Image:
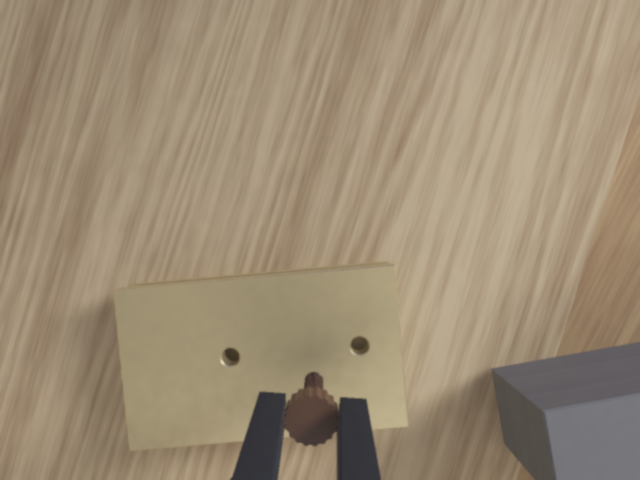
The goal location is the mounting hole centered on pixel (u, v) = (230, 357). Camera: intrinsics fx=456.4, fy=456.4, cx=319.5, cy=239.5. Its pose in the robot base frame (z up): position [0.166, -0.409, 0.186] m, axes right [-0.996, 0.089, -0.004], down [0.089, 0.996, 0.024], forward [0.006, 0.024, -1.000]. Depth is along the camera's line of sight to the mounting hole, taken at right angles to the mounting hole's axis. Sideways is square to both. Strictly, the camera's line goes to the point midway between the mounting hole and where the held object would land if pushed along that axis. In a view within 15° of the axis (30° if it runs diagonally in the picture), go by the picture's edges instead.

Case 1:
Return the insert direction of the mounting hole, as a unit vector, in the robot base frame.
[0.00, 0.00, -1.00]
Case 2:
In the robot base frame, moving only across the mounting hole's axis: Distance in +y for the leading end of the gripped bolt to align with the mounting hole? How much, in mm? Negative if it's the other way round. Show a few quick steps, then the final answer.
Move right ≈ -28.4 mm, along [-0.90, 0.43, 0.00]
Move away from the camera ≈ 9.1 mm, along [0.43, 0.90, 0.00]
y: -28.4 × 0.43 + 9.1 × 0.9 = -4.0 mm
So: -4.0
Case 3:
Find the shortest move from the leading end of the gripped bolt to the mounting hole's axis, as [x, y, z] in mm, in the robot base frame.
[29.6, -4.1, 0.0]
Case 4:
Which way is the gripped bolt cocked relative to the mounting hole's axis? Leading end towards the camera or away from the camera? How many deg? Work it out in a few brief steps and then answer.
Leading end at [313, 380]
20 mm back along its center line: [311, 415]
If it were straight, that would be at [312, 405]
The difference has a component of 9.9 px away from the camera
At about 3.74 px/mm, that's 9.9 / 3.74 = 2.6 mm
Its back end leans asin(2.6 / 20) = 7° that way, so its leading end points towards the camera
So: 7° towards
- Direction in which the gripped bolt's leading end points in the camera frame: [0.02, -0.16, 0.99]
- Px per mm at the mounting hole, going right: 2.8
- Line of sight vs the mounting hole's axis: 19°
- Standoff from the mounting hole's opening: 19.8 mm
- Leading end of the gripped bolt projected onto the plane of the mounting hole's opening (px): [314, 361]
